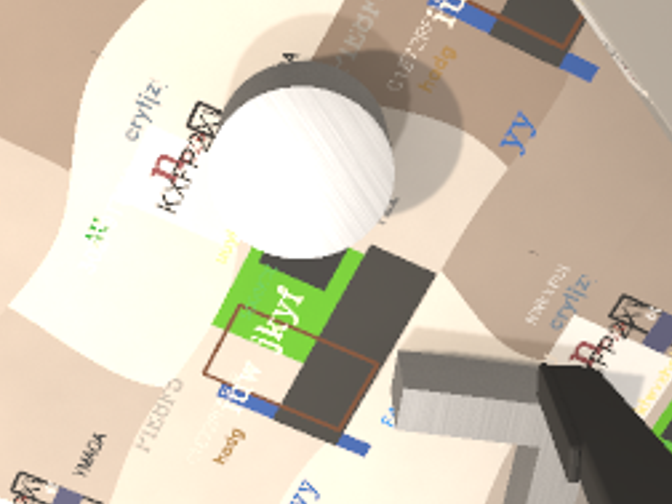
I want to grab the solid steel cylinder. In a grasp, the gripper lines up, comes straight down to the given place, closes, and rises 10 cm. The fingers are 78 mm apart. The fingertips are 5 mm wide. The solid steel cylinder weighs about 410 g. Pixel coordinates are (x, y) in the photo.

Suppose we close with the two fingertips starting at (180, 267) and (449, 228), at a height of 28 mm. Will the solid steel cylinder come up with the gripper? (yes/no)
no
